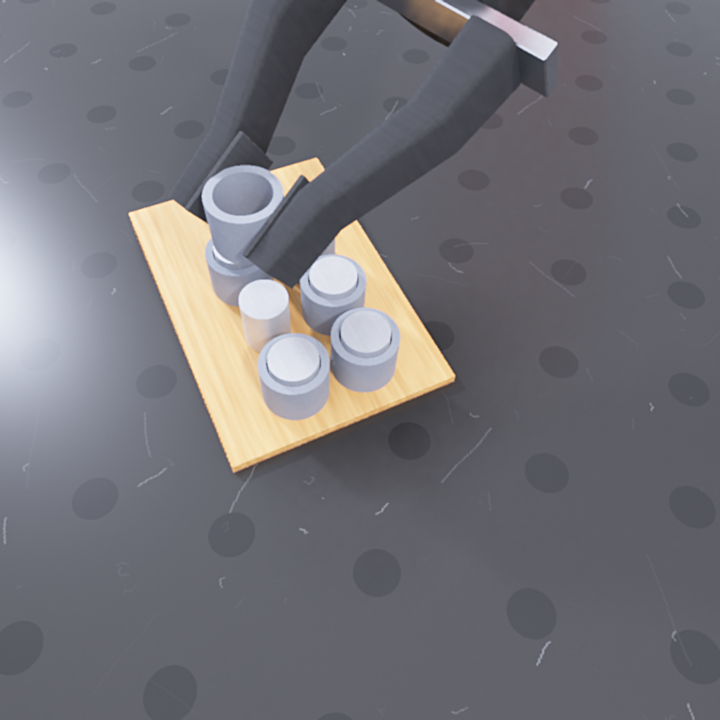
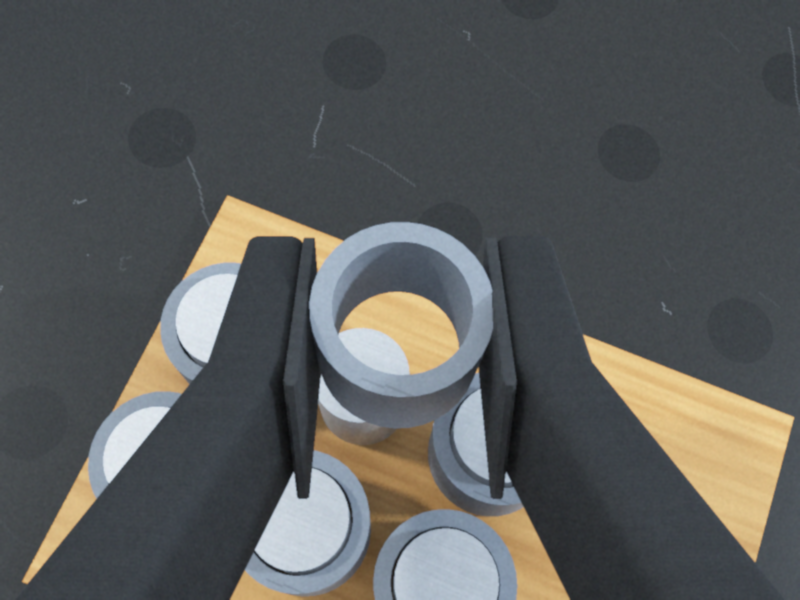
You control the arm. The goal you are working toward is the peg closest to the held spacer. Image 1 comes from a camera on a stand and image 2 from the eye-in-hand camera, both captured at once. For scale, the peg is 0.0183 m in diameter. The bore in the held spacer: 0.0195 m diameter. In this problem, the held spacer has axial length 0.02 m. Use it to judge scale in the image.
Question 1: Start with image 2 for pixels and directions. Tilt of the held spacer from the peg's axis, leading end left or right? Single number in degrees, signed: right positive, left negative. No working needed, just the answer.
-1
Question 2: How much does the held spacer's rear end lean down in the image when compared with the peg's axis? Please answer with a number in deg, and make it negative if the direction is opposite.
-1
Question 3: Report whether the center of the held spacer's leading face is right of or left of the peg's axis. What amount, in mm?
6.5 mm right
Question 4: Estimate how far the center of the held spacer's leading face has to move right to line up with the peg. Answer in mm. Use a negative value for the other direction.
-6.5
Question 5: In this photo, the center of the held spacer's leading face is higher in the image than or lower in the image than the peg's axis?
lower
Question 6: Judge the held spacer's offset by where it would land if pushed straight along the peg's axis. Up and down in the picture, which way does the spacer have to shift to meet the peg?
Up
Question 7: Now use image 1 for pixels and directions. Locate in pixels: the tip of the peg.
(263, 299)
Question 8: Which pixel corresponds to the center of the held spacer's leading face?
(250, 236)
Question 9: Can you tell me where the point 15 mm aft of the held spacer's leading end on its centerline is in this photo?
(244, 205)
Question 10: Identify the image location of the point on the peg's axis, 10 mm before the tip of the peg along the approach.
(261, 282)
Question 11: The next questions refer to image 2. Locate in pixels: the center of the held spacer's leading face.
(397, 349)
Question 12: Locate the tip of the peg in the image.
(360, 374)
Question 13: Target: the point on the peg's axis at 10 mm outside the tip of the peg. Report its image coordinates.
(359, 360)
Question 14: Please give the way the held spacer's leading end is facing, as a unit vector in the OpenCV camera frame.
[-0.03, 0.34, 0.94]
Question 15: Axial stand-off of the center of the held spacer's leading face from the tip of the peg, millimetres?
26.7 mm
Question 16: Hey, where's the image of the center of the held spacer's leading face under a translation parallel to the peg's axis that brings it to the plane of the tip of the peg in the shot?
(395, 389)
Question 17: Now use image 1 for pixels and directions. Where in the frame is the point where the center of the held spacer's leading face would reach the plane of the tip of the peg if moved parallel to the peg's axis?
(257, 285)
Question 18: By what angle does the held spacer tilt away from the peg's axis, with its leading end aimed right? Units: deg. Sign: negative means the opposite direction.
1
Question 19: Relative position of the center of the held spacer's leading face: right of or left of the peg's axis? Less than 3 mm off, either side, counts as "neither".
neither
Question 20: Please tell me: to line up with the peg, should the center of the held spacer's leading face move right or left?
right
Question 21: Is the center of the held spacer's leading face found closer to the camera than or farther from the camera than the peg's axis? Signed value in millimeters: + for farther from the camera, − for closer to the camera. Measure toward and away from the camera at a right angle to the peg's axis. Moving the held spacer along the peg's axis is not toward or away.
6.9
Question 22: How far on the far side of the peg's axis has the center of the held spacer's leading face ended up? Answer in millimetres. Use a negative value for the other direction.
6.9
